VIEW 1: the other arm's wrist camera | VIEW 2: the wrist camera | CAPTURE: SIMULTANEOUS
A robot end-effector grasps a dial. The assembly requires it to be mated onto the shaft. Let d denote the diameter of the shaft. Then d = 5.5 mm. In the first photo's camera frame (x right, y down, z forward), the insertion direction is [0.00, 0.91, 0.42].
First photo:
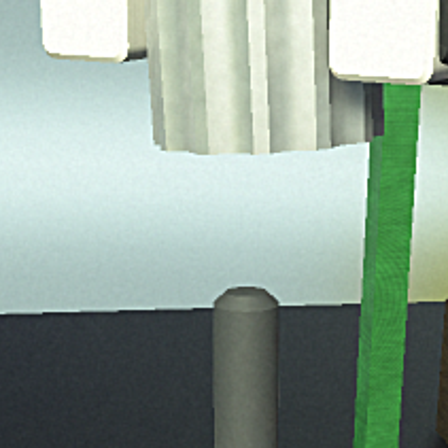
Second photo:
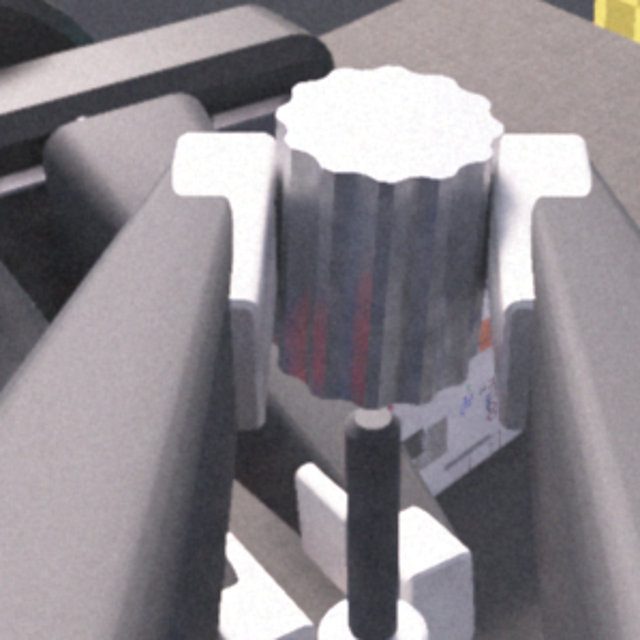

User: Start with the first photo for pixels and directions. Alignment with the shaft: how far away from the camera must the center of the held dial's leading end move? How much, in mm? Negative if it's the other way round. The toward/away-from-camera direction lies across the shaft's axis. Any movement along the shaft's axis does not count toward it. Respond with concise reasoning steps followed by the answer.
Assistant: The first photo: leading end at (268, 139), shaft at (246, 291)
The second photo: leading end at (374, 343), shaft at (372, 416)
Let g be the gap along the axis, d the offset away from the first photo's camera, and s the offset to the right in the first photo
s ≈ 1.8 mm
In the first photo it looks 12.1 mm out along the axis: 0.97 g + 0.23 d = 12.1
In the second photo it looks 6.5 mm out along the axis: 0.77 g - 0.55 d - 0.33 s = 6.5
Solving: g = 11.7 mm, d = 3.4 mm
Answer: -3.4
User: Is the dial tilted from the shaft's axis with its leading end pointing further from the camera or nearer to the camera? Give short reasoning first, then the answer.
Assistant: Leading end at (268, 139)
10 mm back along its center line: (263, 7)
If it were straight, that would be at (269, 7)
The difference has a component of 0.3 px further from the camera
At about 1.04 px/mm, that's 0.3 / 1.04 = 0.3 mm
Its rear end leans asin(0.3 / 10) = 2° that way, so its leading end points nearer to the camera
Answer: nearer
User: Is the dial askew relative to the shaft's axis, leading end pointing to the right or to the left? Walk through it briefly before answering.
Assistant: Leading end at (268, 139)
10 mm back along its center line: (263, 7)
If it were straight, that would be at (269, 7)
The difference has a component of 6.3 px to the left
At about 12.76 px/mm, that's 6.3 / 12.76 = 0.5 mm
Its rear end leans asin(0.5 / 10) = 3° that way, so its leading end points to the right
Answer: right
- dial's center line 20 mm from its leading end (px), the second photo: (388, 151)
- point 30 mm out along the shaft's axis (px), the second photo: (372, 145)
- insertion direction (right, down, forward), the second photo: [-0.02, 0.84, 0.55]
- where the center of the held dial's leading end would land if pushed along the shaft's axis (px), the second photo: (374, 442)
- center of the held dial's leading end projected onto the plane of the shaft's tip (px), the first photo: (267, 282)
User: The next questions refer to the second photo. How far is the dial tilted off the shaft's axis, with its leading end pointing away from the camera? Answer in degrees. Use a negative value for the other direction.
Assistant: 0
